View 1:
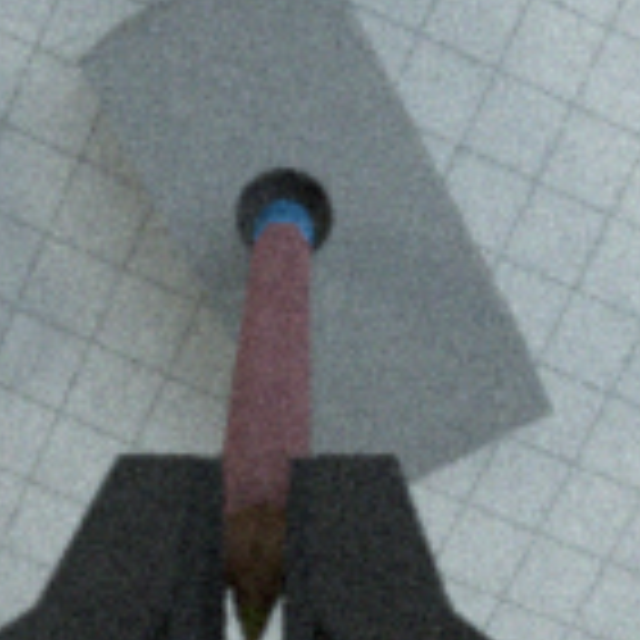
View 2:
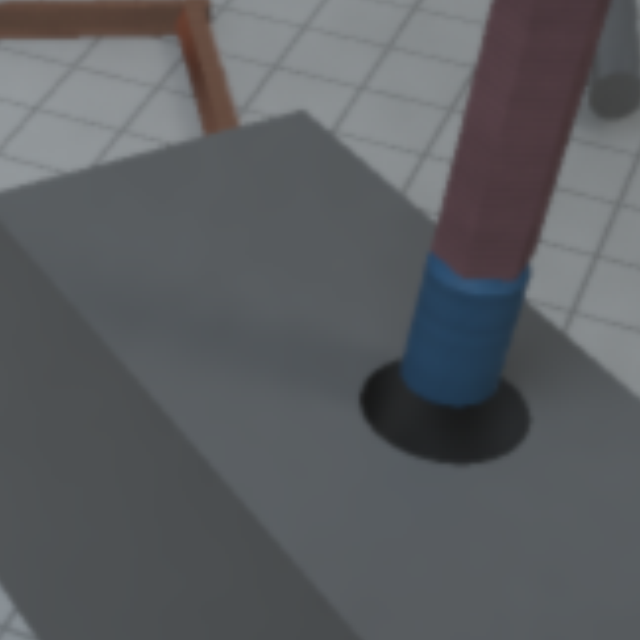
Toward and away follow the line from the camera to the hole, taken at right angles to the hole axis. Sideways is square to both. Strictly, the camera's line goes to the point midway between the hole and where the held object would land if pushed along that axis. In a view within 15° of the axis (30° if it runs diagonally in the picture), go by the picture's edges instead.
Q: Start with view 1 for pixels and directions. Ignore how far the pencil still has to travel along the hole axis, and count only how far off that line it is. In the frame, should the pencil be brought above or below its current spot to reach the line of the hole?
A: Above

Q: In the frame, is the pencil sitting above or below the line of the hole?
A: Below
